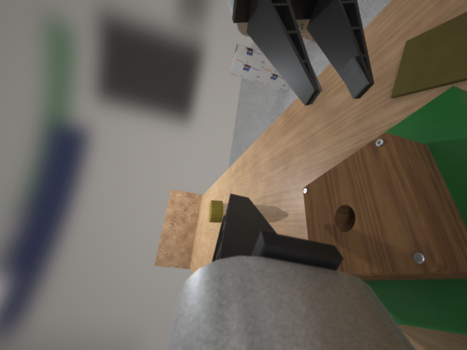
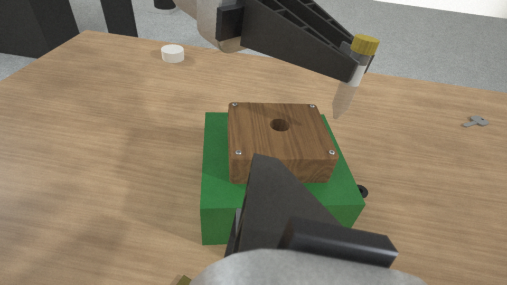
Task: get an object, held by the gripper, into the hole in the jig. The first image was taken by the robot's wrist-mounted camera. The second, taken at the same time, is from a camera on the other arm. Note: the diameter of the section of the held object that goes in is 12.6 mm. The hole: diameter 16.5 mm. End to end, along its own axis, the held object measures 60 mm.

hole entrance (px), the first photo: (344, 218)
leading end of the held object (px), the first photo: (287, 214)
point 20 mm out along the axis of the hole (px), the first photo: (316, 213)
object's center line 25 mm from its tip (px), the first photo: (256, 213)
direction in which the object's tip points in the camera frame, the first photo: [0.98, 0.08, 0.20]
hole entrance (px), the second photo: (279, 124)
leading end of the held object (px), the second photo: (335, 118)
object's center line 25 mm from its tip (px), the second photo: (347, 88)
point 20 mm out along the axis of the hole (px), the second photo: (283, 104)
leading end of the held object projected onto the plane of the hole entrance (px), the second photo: (329, 134)
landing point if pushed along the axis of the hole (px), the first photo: (305, 218)
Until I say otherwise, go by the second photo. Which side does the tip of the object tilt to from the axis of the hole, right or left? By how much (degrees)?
left, 2°
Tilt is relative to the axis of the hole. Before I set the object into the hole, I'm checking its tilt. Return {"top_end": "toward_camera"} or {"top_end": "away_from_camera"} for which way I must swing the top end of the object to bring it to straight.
{"top_end": "toward_camera"}
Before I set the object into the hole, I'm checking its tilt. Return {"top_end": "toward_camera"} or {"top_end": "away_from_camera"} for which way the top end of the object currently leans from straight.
{"top_end": "away_from_camera"}
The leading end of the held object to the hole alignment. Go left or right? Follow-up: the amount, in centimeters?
left, 4.01 cm
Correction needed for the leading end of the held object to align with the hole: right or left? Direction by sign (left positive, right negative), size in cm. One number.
4.01
